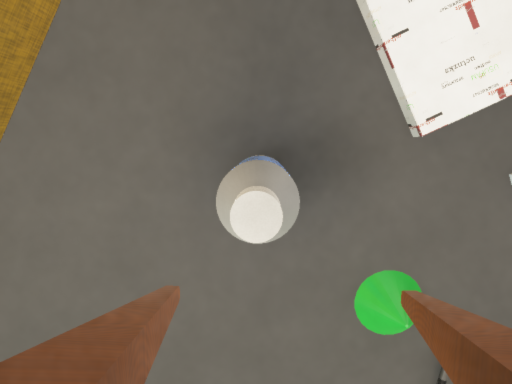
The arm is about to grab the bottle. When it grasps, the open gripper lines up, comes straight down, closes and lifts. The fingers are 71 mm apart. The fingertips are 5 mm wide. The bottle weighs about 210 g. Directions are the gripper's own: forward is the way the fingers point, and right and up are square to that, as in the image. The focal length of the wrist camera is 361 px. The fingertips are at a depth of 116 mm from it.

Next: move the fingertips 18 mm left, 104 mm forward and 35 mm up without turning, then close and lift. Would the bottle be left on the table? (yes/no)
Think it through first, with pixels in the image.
Open fingertips: (189, 163) and (309, 165)
Their height above the table: 128 mm
Way in: clear.
Between the pads: nothing. They close 8 mm to the side of it.
Answer: yes

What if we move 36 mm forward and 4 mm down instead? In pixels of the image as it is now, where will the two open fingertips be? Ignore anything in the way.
(199, 266) and (368, 269)

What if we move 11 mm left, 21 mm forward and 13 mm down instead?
(163, 301) and (348, 305)

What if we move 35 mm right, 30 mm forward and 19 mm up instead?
(284, 217) and (465, 220)

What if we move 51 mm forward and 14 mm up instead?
(204, 218) and (361, 220)

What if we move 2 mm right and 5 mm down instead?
(185, 306) and (406, 311)

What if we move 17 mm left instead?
(126, 291) and (346, 295)
